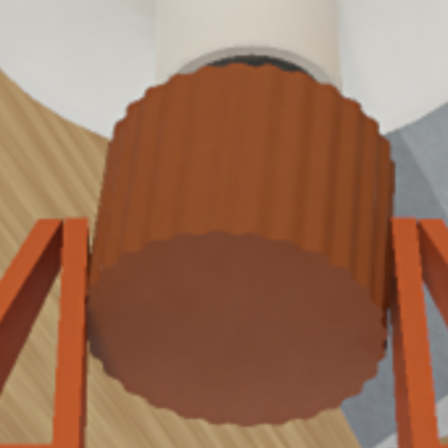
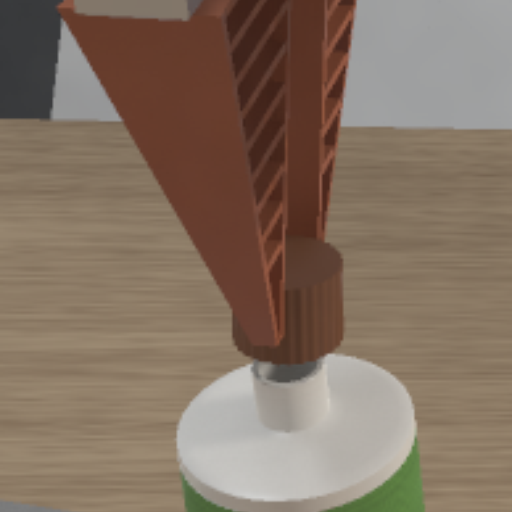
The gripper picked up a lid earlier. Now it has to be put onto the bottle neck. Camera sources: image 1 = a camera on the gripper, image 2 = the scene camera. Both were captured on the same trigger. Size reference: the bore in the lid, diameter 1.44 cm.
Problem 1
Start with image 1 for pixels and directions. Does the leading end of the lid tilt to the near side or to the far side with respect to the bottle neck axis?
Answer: Far side
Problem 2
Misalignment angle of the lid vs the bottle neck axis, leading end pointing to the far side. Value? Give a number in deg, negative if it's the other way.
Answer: 4
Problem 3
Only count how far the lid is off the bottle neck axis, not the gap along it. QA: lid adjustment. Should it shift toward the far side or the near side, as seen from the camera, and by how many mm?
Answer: Far side, 0.7 mm
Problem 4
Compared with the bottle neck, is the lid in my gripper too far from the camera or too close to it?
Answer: It's too close to the camera.
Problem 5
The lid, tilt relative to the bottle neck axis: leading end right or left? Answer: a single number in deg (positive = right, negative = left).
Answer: 5
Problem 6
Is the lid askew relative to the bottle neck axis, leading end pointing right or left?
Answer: Right
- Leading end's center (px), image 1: [250, 166]
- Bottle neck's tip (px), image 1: [249, 106]
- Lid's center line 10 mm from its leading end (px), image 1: [238, 284]
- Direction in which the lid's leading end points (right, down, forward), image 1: [0.10, -0.71, 0.70]
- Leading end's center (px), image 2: [288, 335]
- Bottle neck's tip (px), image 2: [287, 364]
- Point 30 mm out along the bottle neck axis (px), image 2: [268, 212]
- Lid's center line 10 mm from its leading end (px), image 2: [287, 282]
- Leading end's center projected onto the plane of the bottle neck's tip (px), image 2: [291, 364]
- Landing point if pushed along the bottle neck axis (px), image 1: [249, 99]
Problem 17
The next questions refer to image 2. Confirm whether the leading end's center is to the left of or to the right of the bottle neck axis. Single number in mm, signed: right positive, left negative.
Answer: 0.7
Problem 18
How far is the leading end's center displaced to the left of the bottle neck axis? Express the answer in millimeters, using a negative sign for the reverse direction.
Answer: -0.7
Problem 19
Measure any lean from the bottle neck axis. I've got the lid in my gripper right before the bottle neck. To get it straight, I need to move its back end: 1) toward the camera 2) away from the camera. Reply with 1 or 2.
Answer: 1
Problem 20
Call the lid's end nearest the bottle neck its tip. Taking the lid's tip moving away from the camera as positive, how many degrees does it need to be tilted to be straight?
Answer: 4°
